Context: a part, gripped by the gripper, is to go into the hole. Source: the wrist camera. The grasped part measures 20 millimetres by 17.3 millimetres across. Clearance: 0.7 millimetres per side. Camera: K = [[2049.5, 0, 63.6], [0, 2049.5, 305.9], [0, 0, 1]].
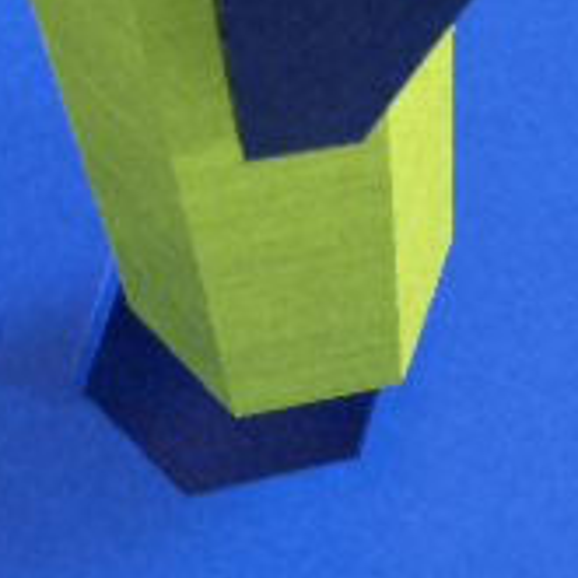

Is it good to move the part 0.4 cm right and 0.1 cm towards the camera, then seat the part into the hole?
Not yet. That move goes the wrong way. Tilt the part's tail end 3 degrees right, pivoting on its tip. Turn it 3 degrees counterclockwise, as seen from its tail end. Move the part 0.4 cm left and 0.1 cm towards the camera. Then push it straight in.
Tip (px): (289, 272)
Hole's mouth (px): (234, 341)
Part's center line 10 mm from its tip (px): (277, 194)
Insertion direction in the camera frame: [0.11, 0.42, 0.90]
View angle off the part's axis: 26 degrees
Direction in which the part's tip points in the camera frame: [0.17, 0.42, 0.89]
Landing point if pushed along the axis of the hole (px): (290, 324)
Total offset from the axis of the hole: 0.4 cm
